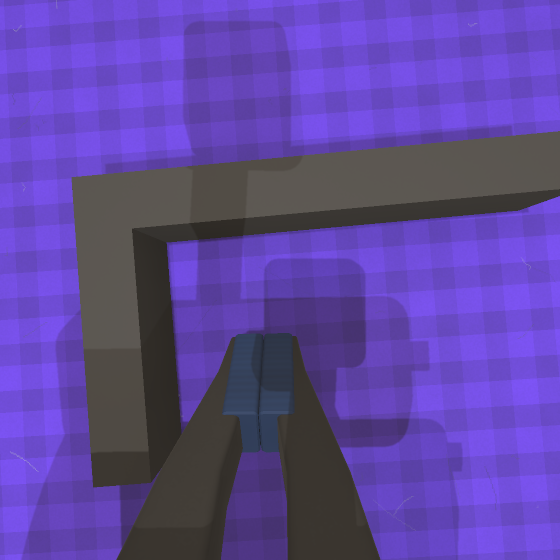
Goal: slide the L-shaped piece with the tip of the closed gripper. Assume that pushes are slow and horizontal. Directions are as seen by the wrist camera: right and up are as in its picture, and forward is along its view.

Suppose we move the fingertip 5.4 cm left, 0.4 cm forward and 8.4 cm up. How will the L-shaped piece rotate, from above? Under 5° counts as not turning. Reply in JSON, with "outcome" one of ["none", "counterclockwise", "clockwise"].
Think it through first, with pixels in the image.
The push goes from (264, 351) to (110, 107).
In the image, it goes mostly up.
The center of mass is at (259, 246).
The push's line passes left of the center of mass.
Pushing up, left of the center of mass, turns it clockwise.
Answer: {"outcome": "clockwise"}
